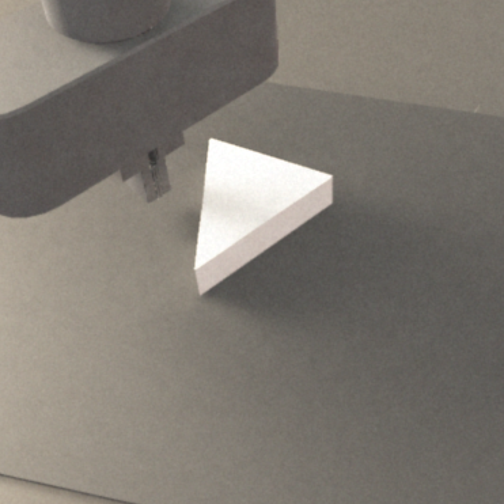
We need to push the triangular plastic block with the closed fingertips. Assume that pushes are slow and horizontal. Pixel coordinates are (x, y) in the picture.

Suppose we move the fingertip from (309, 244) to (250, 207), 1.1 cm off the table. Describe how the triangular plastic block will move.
It slides along with almost no turn.
